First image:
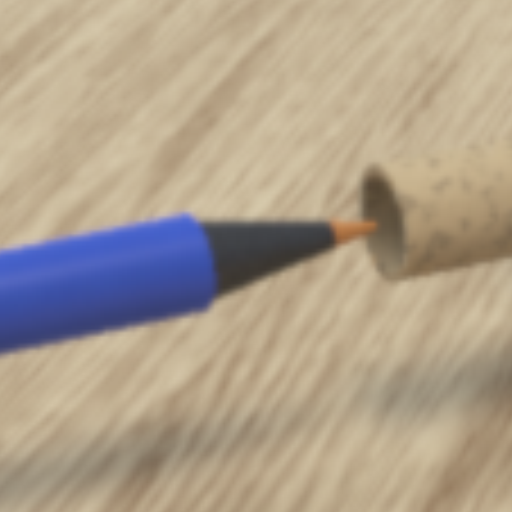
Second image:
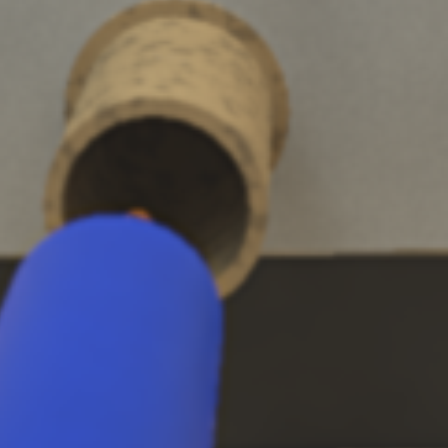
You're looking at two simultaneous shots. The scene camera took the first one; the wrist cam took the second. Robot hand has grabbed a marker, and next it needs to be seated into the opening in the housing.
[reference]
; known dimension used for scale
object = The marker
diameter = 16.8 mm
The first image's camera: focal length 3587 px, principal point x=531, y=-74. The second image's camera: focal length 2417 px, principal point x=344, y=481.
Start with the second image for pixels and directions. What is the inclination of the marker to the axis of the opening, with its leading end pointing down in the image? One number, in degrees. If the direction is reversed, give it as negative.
0
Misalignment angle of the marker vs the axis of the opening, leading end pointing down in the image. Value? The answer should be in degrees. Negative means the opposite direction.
0
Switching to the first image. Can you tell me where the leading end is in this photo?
x=374, y=226
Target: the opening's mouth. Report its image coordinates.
x=382, y=223
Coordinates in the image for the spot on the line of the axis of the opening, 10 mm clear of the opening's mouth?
x=329, y=234
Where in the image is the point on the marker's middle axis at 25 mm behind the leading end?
x=238, y=254
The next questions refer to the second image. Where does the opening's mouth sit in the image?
x=155, y=209
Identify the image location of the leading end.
x=139, y=220
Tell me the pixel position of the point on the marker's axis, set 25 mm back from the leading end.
x=121, y=294
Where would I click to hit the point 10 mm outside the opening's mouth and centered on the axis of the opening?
x=150, y=235
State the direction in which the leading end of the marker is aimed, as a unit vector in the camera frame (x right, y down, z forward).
[-0.02, -0.34, 0.94]
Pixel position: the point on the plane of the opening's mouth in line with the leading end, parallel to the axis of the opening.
x=139, y=218
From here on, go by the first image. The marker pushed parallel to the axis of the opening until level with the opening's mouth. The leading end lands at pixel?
x=379, y=225
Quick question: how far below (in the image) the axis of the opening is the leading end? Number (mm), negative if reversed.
0.2
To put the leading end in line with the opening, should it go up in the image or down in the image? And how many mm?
0.2 mm up
